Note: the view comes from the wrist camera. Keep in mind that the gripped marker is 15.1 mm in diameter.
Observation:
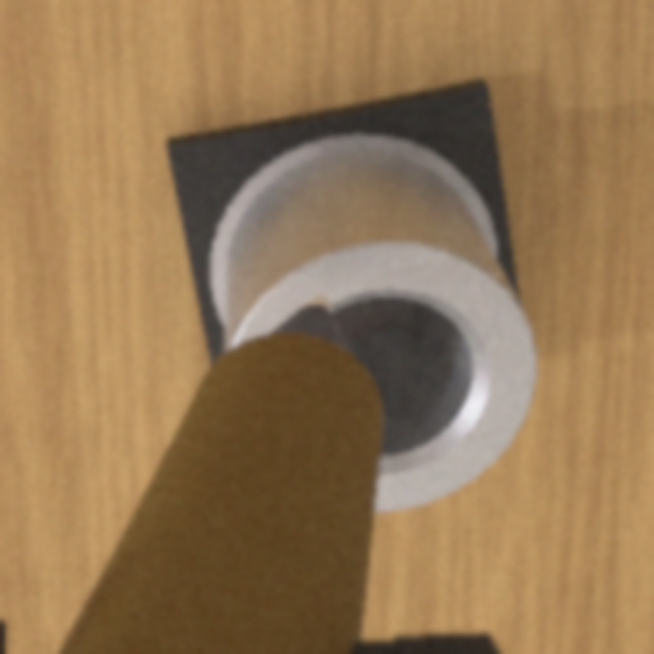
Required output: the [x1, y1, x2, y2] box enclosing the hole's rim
[289, 302, 476, 463]

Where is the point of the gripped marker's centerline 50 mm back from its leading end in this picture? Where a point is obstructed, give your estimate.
[265, 495]

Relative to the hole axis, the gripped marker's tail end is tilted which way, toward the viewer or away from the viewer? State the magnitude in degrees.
toward, 8°

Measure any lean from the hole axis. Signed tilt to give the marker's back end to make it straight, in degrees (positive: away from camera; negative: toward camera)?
+8°

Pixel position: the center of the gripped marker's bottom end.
[320, 300]

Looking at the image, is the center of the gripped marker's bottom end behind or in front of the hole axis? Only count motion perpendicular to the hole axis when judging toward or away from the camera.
in front

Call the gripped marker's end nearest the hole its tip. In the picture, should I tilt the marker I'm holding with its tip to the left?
Yes

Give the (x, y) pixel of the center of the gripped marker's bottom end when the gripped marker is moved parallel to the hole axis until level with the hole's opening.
[318, 288]

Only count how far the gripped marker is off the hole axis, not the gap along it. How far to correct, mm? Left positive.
-4.6 mm

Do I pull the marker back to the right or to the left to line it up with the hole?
right

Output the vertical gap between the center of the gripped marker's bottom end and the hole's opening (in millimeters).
3.6 mm

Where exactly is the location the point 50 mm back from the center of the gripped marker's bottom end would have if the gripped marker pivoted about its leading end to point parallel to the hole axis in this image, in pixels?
[364, 565]

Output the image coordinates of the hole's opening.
[383, 385]

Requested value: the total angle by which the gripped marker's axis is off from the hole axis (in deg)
10°
